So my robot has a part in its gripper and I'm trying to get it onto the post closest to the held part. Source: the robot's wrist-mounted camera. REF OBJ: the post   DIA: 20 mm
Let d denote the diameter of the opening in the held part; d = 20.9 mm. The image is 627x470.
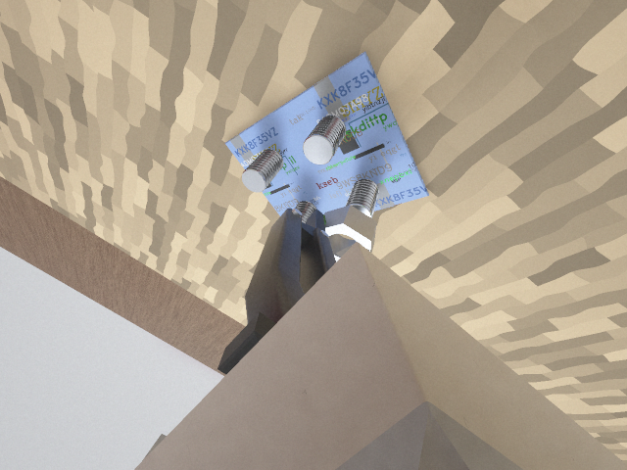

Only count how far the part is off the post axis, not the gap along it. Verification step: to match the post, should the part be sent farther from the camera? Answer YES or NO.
YES

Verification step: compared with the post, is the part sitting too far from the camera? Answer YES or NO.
NO

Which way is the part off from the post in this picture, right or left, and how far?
Left, 2 mm
